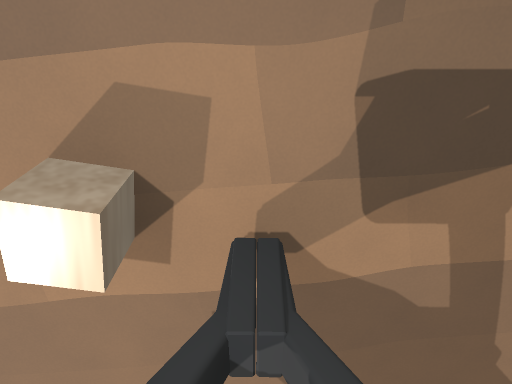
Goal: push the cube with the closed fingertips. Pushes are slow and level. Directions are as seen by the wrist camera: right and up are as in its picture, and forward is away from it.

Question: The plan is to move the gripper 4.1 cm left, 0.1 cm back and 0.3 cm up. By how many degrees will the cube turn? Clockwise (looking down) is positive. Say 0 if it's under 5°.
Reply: 36

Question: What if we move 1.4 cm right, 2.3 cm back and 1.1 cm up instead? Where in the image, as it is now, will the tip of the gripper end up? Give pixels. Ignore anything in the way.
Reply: (319, 232)

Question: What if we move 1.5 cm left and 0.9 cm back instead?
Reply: (199, 265)

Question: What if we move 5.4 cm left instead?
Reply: (73, 258)
